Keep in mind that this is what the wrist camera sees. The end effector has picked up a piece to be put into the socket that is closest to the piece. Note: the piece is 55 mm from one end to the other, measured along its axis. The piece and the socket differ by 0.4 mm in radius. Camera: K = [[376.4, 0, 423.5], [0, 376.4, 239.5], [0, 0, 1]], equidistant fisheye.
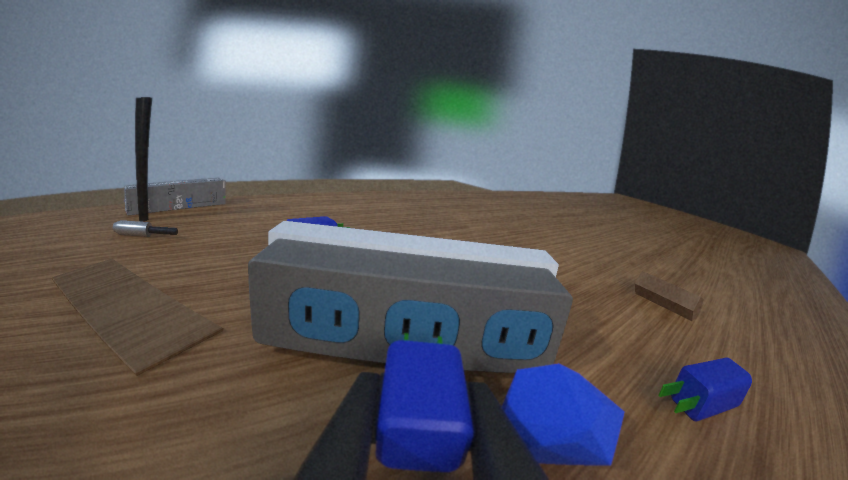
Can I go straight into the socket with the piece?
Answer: Yes. It's lined up and straight, so guide it straight in.
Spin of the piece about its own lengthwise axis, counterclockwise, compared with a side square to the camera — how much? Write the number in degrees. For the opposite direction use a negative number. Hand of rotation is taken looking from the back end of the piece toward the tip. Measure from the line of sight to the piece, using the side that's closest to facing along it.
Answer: -7.0
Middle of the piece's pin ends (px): x=422, y=341
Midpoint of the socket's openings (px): x=421, y=328
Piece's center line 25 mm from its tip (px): x=422, y=382
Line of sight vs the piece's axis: 32.7°
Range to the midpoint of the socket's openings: 15.5 cm
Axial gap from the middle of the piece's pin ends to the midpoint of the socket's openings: 10 mm
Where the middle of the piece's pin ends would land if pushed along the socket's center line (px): x=422, y=328
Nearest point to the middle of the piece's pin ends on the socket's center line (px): x=421, y=341
